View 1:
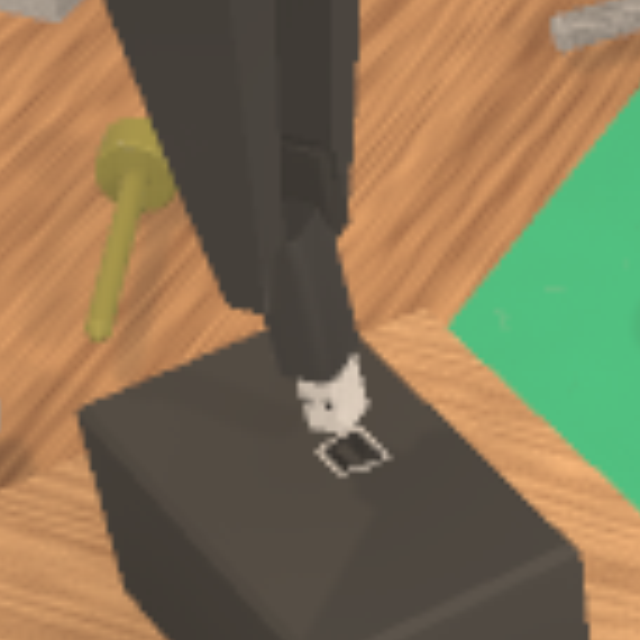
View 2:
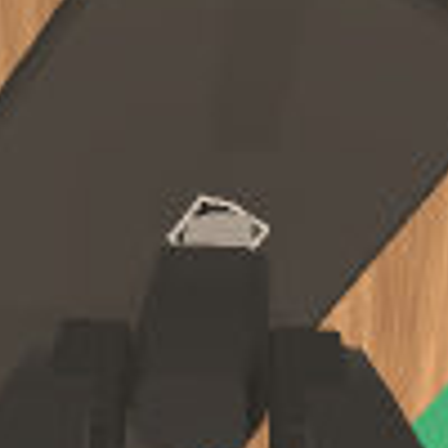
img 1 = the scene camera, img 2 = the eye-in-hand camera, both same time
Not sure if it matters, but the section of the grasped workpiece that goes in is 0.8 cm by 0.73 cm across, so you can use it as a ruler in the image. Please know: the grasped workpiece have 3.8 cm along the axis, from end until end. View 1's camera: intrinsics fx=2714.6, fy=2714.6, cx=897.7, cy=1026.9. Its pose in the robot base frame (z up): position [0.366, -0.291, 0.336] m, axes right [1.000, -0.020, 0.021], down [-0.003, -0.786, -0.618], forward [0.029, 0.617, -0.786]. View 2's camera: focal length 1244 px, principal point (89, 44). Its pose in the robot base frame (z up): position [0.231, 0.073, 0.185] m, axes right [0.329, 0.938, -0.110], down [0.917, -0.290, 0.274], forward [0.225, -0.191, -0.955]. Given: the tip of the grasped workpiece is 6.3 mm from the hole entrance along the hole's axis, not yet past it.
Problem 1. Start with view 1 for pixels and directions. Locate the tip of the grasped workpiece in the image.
(335, 416)
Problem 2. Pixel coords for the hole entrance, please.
(351, 452)
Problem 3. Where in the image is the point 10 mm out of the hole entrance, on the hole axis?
(342, 402)
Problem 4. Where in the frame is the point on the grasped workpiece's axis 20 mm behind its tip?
(309, 316)
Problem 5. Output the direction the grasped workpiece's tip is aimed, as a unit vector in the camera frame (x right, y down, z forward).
[0.03, 0.59, 0.81]
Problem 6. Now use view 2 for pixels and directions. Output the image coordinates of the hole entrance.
(215, 237)
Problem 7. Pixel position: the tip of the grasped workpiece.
(219, 244)
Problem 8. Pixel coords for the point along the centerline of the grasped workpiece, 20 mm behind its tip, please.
(206, 322)
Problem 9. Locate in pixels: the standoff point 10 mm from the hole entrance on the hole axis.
(214, 275)
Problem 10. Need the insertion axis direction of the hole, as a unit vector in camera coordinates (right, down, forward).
[0.11, -0.27, 0.96]
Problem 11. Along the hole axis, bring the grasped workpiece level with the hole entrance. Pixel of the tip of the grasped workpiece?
(220, 221)
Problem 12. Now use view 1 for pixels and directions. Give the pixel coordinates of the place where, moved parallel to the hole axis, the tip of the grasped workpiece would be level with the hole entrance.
(341, 447)
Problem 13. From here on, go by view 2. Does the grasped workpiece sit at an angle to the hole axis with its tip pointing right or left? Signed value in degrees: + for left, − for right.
-3
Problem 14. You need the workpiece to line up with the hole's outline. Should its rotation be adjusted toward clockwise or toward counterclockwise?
It should be adjusted toward clockwise.
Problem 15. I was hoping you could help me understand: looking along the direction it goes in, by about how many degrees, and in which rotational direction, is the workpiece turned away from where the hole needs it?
34° counterclockwise
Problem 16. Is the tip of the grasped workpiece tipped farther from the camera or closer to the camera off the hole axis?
farther
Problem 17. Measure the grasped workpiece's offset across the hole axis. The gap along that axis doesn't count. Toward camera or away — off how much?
2.1 mm toward the camera.
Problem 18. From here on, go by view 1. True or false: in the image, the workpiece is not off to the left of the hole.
False
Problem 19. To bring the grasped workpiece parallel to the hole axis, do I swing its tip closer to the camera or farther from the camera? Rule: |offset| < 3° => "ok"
ok
